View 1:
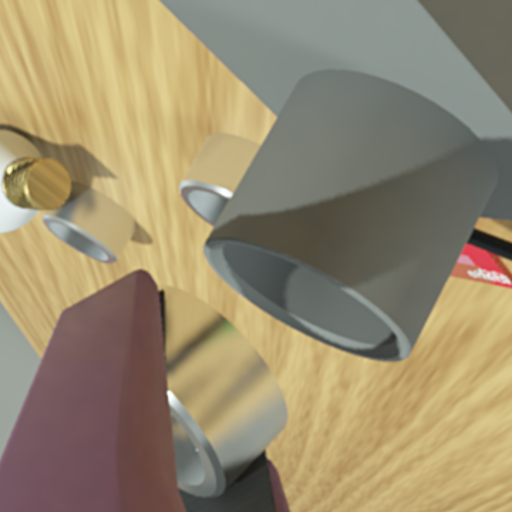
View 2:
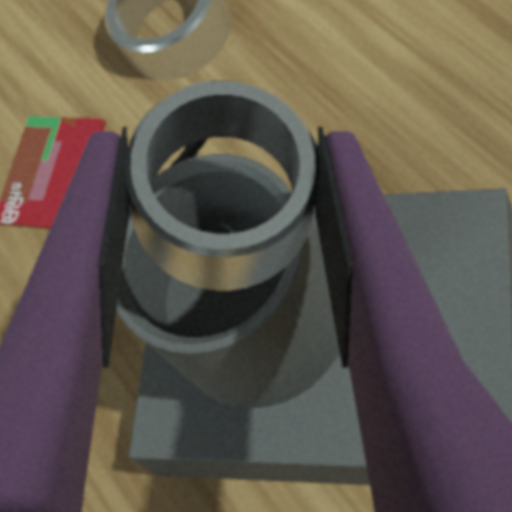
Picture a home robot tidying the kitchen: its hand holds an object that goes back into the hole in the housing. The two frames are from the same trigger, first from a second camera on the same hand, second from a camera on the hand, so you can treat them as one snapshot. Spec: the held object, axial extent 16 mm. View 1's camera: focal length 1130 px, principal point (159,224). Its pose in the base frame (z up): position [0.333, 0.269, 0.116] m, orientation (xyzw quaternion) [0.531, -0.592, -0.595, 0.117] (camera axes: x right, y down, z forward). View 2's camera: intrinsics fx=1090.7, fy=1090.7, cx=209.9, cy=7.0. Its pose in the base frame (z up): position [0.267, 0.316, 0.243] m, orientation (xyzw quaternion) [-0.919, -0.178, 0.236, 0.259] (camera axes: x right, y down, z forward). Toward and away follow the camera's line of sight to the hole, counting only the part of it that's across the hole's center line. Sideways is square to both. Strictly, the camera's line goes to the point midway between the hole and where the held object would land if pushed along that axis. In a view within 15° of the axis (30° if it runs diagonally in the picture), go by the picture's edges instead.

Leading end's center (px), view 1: (212,361)
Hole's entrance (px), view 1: (303,302)
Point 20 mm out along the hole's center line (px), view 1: (248,403)
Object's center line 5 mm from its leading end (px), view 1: (192,381)
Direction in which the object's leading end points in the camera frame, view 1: [0.69, -0.59, 0.43]
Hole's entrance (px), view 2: (201,247)
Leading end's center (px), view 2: (222,201)
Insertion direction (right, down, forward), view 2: [0.34, 0.56, 0.75]
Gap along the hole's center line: 18 mm
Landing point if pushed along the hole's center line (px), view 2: (254,242)
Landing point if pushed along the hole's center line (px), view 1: (263,270)

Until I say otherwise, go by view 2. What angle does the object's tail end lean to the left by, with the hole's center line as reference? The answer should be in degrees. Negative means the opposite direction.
-14

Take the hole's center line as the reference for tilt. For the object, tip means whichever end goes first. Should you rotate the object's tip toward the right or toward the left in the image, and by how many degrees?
Toward the right, 14°

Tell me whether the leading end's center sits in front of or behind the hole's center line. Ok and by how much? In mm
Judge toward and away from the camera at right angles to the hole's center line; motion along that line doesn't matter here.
In front, 7 mm

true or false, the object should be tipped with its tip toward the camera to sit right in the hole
true

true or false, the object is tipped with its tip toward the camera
false

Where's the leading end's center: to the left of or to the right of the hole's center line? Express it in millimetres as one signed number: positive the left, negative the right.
-8

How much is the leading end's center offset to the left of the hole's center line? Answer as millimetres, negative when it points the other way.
-8
